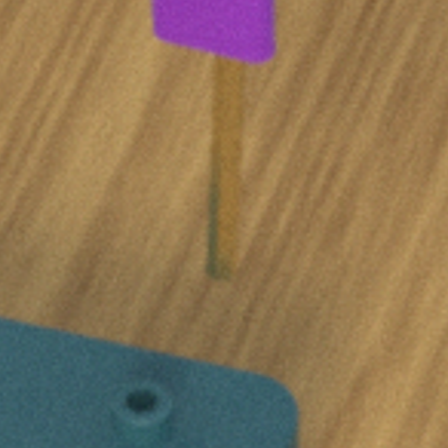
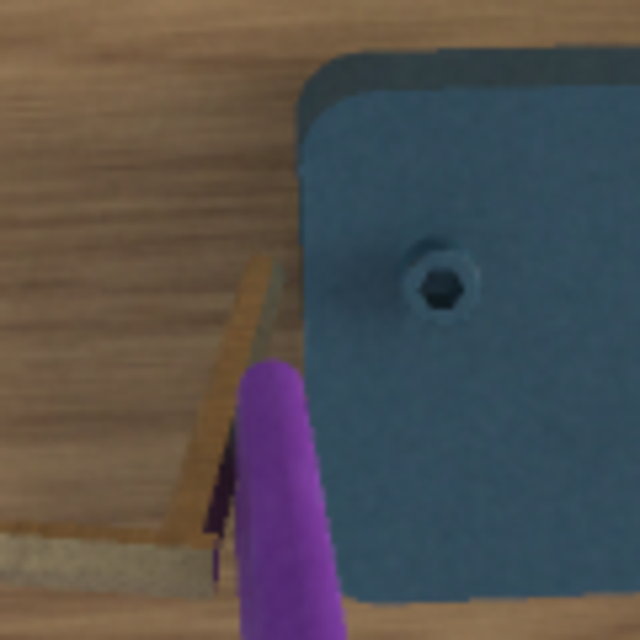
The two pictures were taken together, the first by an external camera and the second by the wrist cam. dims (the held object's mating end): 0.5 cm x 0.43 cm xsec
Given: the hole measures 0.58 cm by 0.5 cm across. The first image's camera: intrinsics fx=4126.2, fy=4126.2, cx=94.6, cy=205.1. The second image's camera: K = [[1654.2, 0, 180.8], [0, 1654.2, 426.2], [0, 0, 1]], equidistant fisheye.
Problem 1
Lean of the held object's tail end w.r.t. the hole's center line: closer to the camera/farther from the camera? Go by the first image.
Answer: farther
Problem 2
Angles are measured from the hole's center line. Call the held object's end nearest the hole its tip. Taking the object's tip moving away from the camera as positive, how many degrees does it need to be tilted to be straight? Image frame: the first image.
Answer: 5°
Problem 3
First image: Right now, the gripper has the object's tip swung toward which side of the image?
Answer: Left
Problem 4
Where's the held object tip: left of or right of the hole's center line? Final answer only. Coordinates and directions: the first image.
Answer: right
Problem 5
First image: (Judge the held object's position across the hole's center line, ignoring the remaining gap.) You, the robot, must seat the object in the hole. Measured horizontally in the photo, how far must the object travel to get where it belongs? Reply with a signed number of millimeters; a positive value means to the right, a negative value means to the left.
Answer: -13.2 mm
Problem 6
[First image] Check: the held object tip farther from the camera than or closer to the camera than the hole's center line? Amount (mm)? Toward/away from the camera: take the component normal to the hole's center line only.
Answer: farther, 18.0 mm
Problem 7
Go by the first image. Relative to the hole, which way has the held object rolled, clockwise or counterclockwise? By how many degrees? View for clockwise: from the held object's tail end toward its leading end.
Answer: Hard to tell from this view: somewhere between 19 degrees clockwise and 12 degrees counterclockwise. I'd look again from closer, or from another side.
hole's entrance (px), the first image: (142, 400)
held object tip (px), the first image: (221, 273)
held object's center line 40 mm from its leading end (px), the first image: (229, 75)
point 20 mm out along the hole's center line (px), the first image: (139, 312)
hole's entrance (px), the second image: (441, 289)
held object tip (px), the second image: (264, 272)
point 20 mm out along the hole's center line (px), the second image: (460, 350)
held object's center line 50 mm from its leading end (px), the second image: (213, 453)
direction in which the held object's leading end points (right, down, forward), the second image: [0.13, -0.40, 0.91]
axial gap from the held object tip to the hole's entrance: 10.4 mm
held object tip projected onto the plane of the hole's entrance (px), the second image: (263, 244)
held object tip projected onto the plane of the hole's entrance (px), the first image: (221, 319)
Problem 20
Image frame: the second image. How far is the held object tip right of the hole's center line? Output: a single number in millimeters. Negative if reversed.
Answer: -20.2
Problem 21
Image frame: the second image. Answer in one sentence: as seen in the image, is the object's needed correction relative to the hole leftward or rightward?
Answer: Its needed correction is rightward.
